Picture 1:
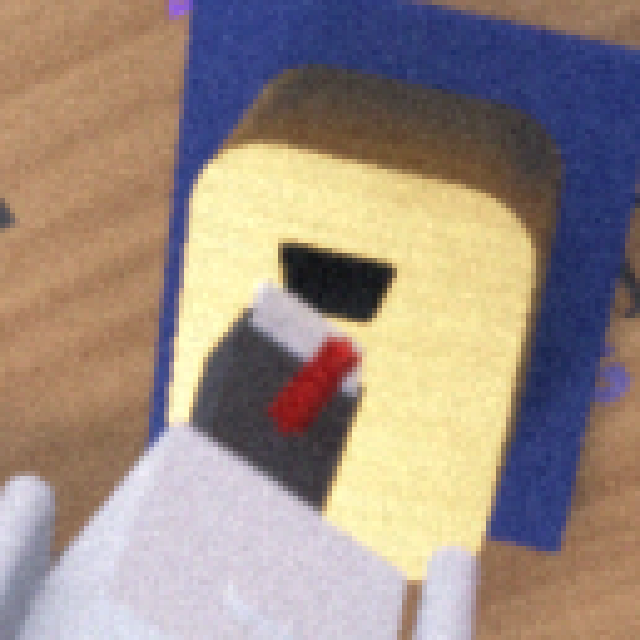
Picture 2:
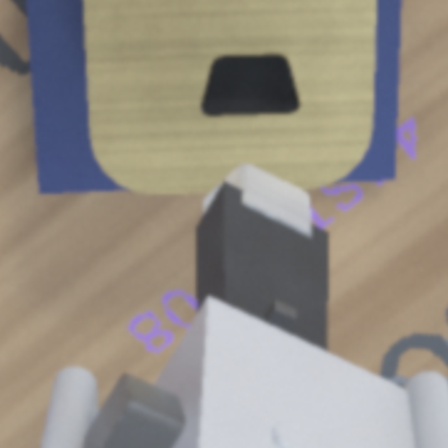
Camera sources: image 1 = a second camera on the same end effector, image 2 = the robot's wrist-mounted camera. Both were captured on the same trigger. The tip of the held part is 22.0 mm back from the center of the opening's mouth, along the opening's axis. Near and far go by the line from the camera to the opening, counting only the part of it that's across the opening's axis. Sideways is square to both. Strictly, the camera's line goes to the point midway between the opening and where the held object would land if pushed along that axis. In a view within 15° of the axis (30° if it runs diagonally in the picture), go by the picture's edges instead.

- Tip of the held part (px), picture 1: [296, 339]
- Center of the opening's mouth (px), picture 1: [333, 284]
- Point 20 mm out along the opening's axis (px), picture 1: [281, 384]
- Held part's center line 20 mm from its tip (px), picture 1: [263, 445]
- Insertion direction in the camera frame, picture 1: [0.13, -0.42, 0.90]
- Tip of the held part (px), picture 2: [262, 201]
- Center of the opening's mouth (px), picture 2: [250, 85]
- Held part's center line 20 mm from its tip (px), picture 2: [262, 296]
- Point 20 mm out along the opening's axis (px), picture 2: [270, 140]
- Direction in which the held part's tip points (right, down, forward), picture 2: [0.08, -0.58, 0.81]
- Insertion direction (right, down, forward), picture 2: [-0.03, -0.49, 0.87]
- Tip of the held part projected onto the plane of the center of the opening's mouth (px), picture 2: [241, 133]
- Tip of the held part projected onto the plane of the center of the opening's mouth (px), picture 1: [352, 232]

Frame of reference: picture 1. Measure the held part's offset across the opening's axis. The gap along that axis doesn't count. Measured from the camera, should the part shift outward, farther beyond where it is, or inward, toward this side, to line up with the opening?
Outward

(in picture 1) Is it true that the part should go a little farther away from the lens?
Yes

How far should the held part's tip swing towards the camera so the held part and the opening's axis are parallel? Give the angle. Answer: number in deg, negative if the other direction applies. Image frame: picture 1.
+7

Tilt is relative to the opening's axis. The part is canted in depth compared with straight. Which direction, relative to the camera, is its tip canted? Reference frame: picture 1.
Away from the camera

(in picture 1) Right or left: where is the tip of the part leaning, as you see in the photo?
left

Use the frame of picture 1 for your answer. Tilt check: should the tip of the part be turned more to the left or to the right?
right

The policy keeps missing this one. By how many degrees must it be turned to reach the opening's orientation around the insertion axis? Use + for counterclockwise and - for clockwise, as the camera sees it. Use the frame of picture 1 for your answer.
28°

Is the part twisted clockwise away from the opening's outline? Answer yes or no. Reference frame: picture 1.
Yes
